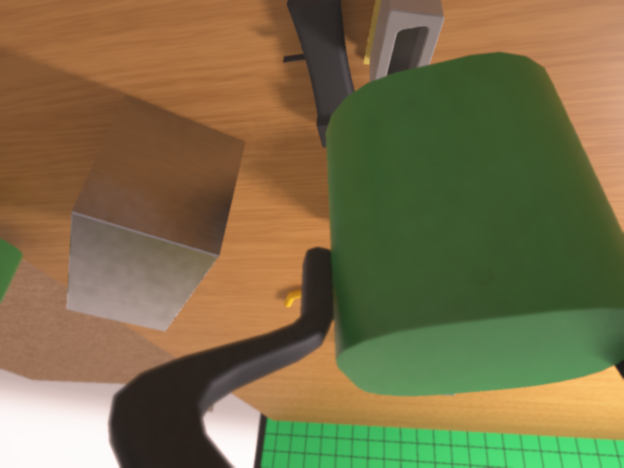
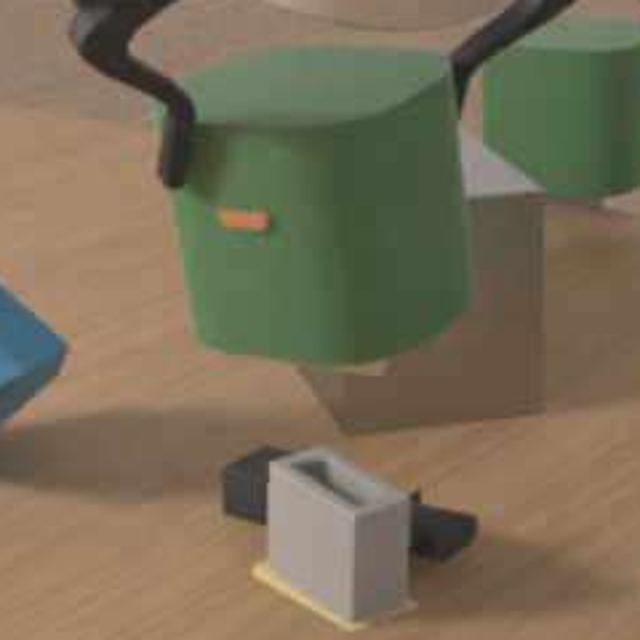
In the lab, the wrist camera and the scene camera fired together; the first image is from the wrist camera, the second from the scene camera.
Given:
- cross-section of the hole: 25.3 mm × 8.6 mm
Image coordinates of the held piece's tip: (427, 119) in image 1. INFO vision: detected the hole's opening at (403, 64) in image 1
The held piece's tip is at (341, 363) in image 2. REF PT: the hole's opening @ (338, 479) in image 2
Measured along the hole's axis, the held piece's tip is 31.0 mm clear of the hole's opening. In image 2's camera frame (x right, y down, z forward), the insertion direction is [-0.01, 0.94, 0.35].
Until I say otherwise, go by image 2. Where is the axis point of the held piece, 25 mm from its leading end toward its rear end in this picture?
(326, 256)
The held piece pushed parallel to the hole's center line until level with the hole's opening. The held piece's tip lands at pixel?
(338, 492)
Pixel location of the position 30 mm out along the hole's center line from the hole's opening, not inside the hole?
(342, 356)
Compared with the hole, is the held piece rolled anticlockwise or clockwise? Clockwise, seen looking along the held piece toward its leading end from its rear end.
anticlockwise
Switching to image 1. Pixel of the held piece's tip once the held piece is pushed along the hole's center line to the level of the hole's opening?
(420, 51)
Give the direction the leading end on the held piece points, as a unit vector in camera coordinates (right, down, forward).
[-0.04, -0.87, 0.49]
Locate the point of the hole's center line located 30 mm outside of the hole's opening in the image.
(407, 129)
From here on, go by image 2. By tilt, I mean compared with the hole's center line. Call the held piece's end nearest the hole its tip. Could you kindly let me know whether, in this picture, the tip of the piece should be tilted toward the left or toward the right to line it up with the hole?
The tip should be tilted toward the left.
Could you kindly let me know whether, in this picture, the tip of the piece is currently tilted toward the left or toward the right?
The tip is tilted toward the right.
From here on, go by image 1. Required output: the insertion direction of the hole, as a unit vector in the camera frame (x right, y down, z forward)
[0.08, -0.81, 0.58]
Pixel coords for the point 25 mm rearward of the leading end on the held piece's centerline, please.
(445, 198)
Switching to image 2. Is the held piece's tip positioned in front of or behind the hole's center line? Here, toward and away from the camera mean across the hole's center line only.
in front
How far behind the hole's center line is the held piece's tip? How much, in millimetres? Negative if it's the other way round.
-6.4
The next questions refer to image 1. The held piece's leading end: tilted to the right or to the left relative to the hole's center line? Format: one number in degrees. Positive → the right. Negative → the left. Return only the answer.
-5.0
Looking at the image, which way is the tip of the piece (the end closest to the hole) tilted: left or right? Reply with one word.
left
